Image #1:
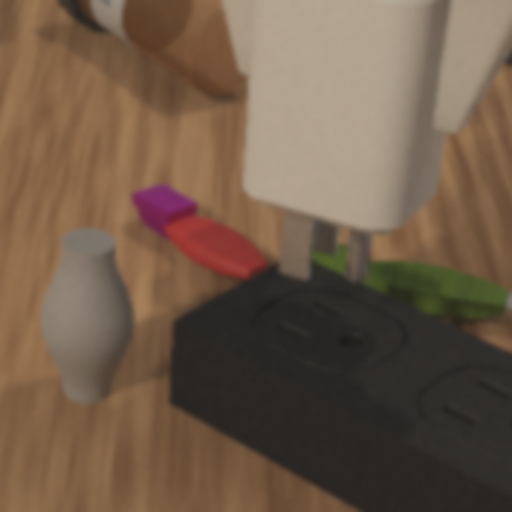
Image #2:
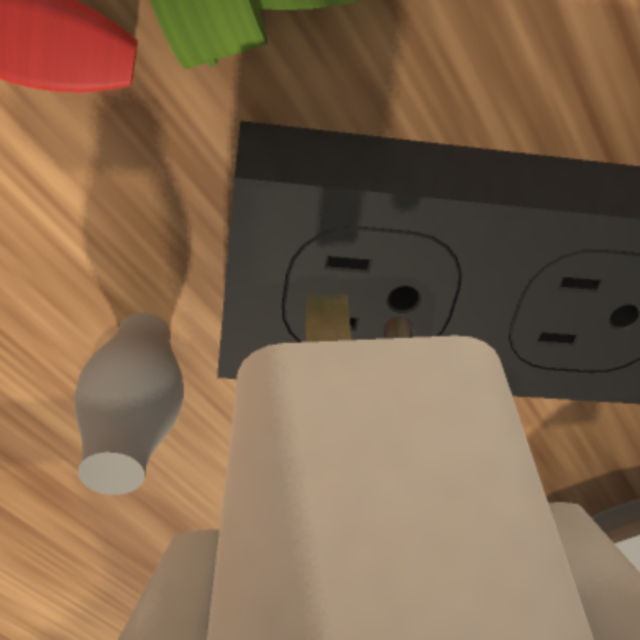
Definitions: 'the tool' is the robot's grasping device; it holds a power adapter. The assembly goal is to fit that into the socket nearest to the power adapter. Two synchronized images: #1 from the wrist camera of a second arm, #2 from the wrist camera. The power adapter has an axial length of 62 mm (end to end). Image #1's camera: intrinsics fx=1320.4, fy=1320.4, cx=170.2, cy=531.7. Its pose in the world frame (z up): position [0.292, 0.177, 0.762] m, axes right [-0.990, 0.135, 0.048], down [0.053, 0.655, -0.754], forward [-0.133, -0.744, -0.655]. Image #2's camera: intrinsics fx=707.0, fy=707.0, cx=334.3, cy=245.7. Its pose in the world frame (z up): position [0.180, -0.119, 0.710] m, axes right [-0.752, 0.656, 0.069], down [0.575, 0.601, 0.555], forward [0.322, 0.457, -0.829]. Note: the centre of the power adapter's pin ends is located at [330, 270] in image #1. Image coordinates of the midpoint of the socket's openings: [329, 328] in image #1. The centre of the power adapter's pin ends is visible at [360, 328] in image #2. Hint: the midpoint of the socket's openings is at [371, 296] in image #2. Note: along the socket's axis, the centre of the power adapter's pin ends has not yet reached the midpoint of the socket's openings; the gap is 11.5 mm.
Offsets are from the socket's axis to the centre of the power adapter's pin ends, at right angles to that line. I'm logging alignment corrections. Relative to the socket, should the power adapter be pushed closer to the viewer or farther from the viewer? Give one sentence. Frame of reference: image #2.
It should be pushed farther from the viewer.
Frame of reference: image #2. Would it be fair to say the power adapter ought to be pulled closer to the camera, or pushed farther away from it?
pushed
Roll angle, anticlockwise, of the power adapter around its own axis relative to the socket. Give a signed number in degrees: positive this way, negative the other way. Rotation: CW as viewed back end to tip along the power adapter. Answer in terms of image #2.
10
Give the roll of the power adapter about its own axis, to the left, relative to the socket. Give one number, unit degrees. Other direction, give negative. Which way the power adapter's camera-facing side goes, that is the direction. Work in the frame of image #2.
10
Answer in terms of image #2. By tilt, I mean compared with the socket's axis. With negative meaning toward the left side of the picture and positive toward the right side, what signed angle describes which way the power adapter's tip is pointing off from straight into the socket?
+2°
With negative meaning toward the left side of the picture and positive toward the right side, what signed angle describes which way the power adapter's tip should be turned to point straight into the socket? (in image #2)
-2°
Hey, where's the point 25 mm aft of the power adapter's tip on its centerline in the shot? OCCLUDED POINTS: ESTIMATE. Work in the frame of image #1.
[343, 156]
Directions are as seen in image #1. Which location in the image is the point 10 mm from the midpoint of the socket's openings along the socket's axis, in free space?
[336, 287]
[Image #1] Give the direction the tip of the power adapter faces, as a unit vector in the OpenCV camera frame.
[-0.02, 0.77, 0.64]
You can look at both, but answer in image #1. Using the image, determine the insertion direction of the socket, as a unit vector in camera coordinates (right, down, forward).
[-0.05, 0.75, 0.66]
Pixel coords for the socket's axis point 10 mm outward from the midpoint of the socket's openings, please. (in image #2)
[378, 334]
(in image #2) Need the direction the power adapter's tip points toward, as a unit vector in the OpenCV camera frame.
[-0.03, -0.55, 0.84]
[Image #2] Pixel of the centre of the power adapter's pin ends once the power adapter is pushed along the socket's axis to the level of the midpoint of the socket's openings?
[353, 284]
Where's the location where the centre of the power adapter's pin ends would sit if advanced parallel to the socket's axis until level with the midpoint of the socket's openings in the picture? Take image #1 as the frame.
[323, 318]
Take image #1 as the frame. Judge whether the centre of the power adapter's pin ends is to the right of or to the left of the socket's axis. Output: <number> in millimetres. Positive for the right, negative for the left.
-2
